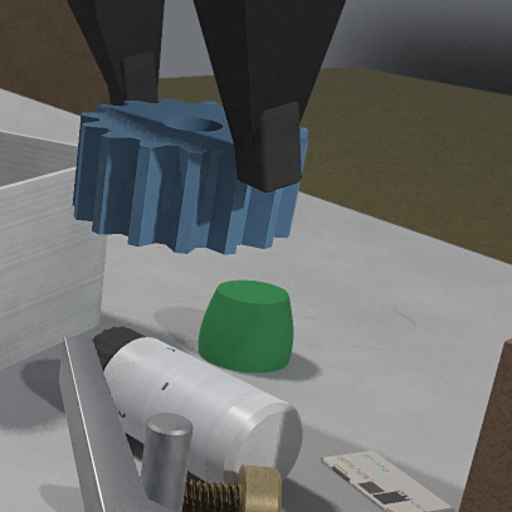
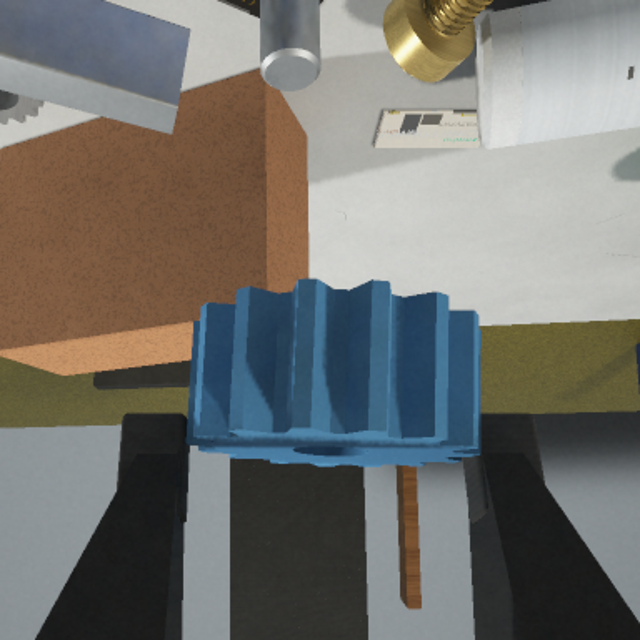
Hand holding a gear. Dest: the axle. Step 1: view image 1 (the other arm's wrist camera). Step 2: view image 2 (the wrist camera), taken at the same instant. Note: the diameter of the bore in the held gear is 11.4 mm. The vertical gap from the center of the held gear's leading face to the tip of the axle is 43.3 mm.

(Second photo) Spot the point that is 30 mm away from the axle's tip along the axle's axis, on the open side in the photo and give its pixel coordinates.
(292, 250)
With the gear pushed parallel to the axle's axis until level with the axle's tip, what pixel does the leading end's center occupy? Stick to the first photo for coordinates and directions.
(156, 409)
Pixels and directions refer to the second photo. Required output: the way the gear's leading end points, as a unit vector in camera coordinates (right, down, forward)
[0.05, -0.99, 0.13]
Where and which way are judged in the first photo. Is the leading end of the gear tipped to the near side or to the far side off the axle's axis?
far side
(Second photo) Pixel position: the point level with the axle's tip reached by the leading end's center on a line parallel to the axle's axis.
(329, 73)
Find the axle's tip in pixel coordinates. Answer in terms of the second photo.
(290, 74)
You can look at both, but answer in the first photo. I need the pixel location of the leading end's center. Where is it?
(179, 216)
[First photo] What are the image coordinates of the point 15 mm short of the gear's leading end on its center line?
(190, 142)
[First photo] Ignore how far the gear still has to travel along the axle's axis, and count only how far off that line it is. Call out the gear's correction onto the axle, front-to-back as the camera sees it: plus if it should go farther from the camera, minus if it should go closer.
-5.4 mm
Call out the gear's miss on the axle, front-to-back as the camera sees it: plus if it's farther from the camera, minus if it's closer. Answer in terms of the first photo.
+5.4 mm
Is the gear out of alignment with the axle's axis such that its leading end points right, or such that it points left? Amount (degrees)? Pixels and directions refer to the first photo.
left, 1°
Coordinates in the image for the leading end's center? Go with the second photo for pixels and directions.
(334, 332)
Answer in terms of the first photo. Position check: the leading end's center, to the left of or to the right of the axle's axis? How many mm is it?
left, 3.2 mm
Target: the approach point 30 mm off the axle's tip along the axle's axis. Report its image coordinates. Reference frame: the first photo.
(186, 289)
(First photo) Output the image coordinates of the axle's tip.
(170, 421)
